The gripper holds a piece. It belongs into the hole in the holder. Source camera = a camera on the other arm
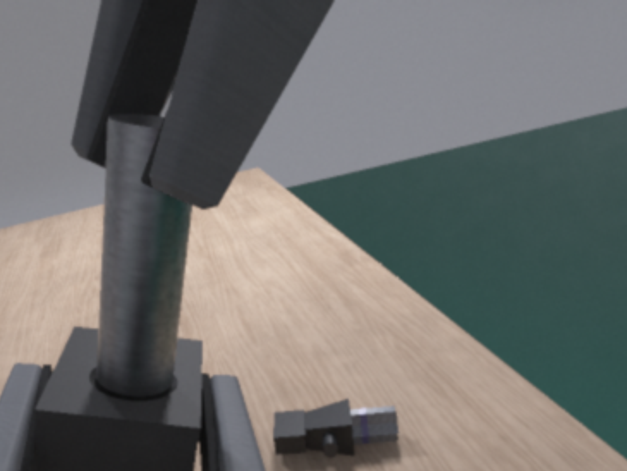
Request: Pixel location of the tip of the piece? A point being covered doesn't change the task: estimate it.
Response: (134, 377)

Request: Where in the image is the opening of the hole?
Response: (133, 379)

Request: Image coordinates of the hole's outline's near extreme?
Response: (132, 398)

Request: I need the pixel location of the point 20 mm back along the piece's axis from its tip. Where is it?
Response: (142, 283)

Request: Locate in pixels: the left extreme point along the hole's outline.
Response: (94, 376)

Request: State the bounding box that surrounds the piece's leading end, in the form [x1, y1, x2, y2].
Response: [96, 360, 172, 395]

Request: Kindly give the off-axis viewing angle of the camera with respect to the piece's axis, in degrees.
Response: 62

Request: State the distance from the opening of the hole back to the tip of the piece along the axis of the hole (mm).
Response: 1.4

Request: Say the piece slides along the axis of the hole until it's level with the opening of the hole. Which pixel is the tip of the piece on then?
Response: (134, 382)

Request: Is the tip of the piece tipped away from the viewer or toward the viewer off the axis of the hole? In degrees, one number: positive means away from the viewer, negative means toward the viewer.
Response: 0

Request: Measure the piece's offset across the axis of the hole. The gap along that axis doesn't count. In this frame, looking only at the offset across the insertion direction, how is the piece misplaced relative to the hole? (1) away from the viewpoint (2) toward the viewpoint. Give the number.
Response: 2

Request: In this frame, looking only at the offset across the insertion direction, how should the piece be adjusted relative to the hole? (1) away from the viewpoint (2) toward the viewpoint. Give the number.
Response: 1
